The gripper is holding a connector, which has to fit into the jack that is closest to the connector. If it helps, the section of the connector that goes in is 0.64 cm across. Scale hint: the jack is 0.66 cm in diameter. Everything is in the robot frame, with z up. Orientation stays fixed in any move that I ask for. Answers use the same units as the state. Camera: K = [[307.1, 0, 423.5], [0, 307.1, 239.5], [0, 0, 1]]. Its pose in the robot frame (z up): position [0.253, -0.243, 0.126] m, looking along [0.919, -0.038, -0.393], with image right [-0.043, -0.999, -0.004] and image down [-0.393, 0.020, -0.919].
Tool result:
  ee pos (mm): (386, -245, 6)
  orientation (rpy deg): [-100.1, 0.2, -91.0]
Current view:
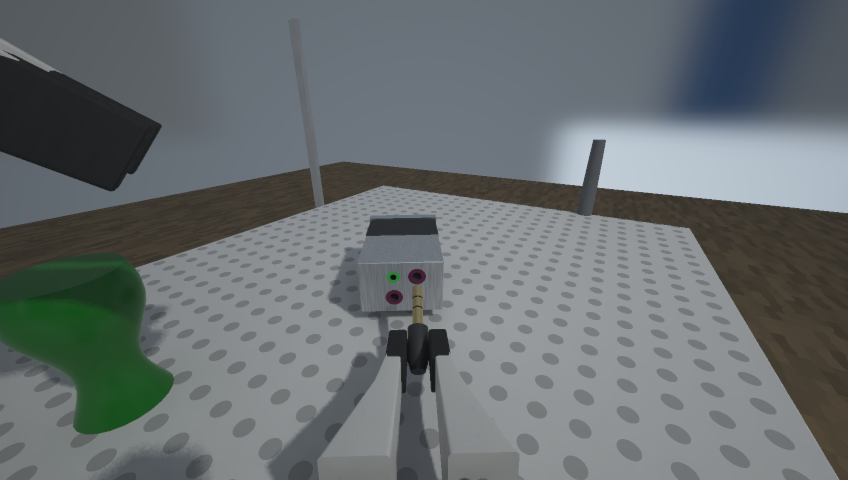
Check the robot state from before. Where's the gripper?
(386, -245, 6)
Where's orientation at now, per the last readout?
[-100.1, 0.2, -91.0]
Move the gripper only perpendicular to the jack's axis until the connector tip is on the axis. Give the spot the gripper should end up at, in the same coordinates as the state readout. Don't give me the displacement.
(386, -245, 3)
